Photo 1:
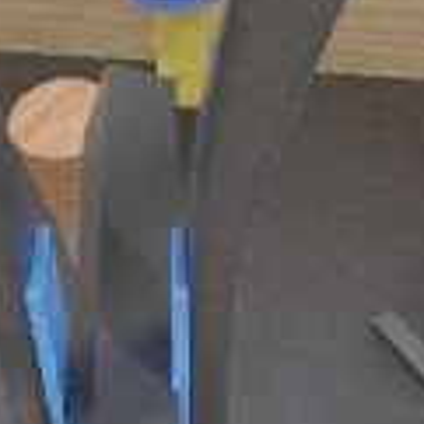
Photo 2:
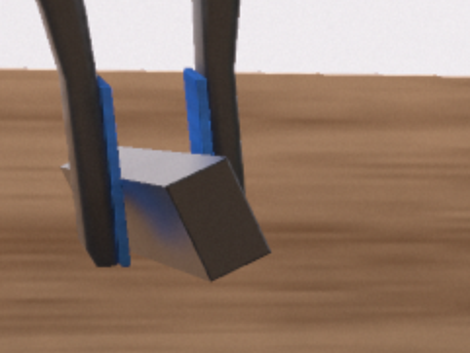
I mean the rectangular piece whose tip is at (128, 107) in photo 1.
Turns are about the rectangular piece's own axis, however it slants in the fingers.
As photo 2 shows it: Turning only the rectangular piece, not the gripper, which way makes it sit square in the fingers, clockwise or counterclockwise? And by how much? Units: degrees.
18.6° clockwise
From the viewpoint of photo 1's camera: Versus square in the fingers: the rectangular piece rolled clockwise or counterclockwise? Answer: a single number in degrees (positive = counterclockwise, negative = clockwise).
-18.6
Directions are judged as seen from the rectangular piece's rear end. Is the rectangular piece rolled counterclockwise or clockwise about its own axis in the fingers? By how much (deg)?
18.6° clockwise
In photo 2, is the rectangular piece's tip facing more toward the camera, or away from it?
toward
